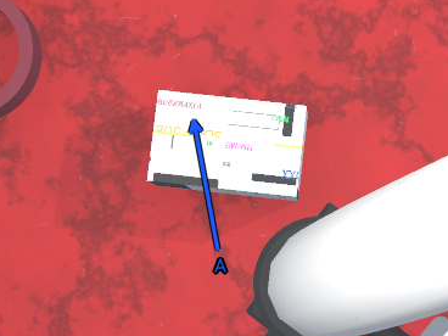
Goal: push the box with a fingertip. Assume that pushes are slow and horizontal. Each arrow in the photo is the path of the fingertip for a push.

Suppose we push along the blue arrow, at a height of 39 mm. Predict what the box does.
It slides, and turns clockwise by about 40° (seen from above).
